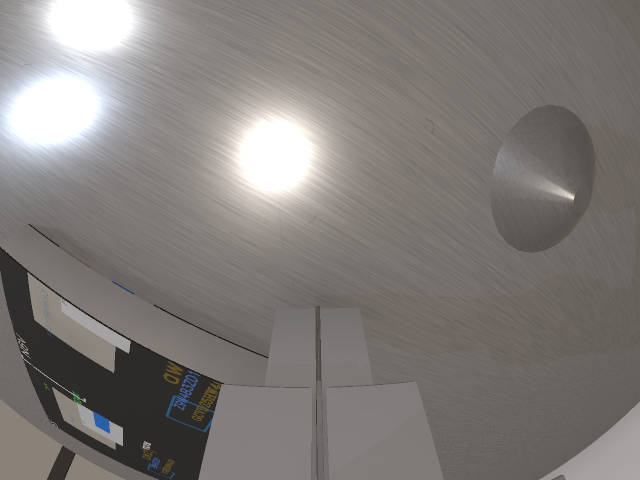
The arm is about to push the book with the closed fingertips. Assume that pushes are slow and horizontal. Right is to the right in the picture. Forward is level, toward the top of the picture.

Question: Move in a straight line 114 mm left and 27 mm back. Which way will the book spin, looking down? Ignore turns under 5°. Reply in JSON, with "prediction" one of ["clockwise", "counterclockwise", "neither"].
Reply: {"prediction": "counterclockwise"}
